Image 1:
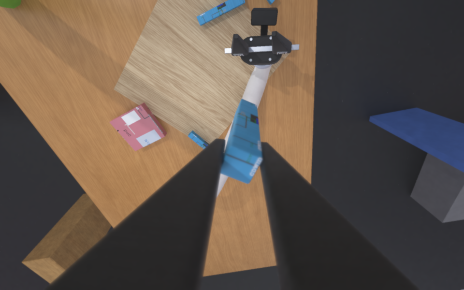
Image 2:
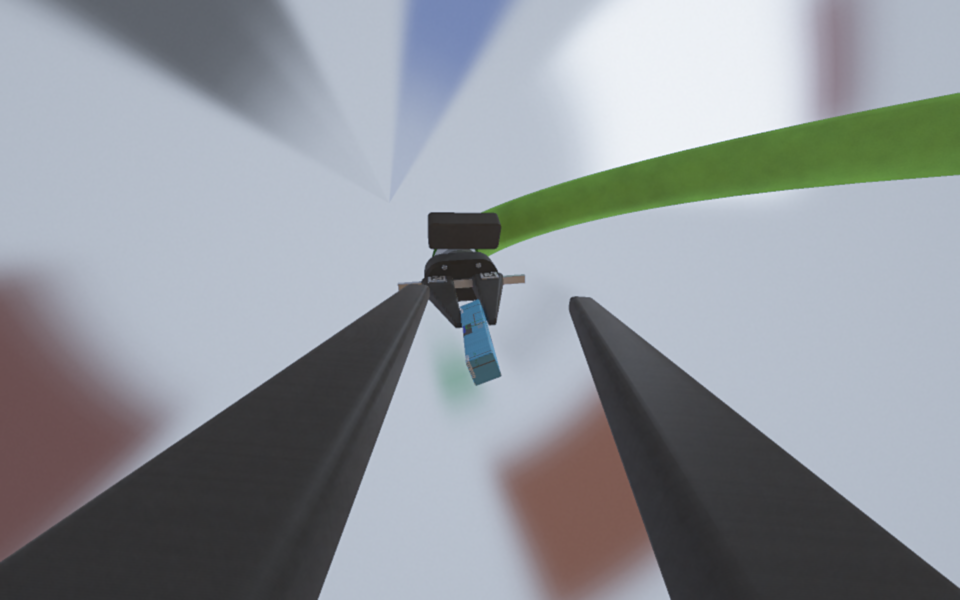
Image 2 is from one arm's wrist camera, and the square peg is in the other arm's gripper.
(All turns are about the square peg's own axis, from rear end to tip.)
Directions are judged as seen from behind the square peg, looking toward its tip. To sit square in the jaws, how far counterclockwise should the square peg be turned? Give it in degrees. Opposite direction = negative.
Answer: 18
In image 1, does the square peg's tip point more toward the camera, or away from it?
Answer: away
